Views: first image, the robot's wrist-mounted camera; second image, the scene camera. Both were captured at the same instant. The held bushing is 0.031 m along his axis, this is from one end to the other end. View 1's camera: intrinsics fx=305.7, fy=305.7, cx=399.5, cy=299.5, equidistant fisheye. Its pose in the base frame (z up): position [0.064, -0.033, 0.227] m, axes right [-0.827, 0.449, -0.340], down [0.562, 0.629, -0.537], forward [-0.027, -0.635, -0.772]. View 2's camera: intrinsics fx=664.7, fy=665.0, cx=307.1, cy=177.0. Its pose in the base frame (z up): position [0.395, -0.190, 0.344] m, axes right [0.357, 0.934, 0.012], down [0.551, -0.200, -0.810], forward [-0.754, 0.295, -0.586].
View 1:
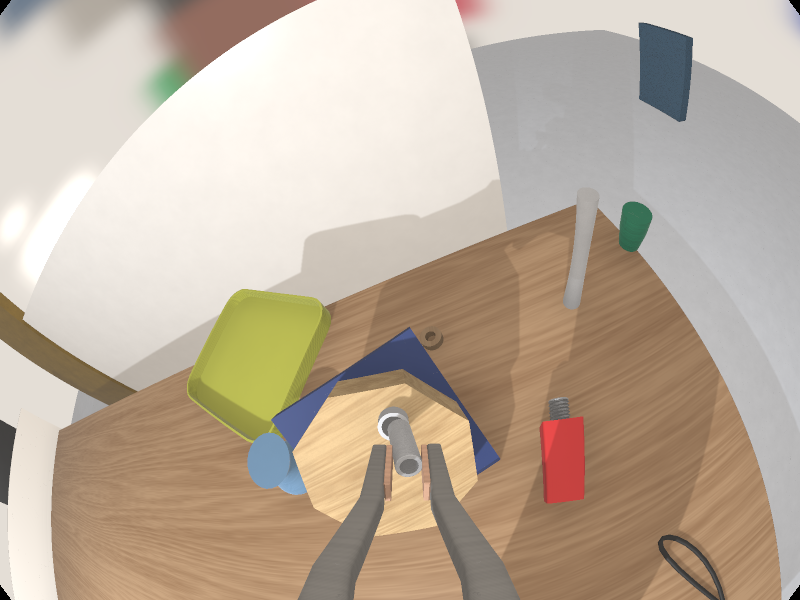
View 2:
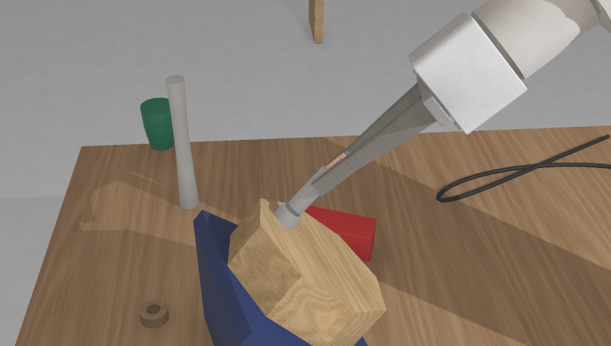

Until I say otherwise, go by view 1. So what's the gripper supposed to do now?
Tilt the held bushing's tail end 5.0° to the left and 4.2° nearer to the camera, pivoting on its tip. Shift the held bushing 3 mm to the left and 1 mm nearer to the camera. Then guide it straight in.
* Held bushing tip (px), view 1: [399, 429]
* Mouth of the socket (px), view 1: [393, 427]
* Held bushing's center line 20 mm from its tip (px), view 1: [405, 451]
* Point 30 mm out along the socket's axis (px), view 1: [394, 457]
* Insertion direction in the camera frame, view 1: [-0.03, 0.00, 1.00]
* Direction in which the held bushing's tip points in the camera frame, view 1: [-0.12, -0.07, 0.99]
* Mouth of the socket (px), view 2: [292, 210]
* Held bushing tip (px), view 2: [294, 208]
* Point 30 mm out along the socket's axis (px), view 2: [323, 173]
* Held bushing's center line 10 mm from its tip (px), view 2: [305, 196]
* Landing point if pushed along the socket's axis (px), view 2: [293, 209]
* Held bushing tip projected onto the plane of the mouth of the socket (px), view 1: [399, 428]
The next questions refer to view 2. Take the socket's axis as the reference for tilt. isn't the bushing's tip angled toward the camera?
yes
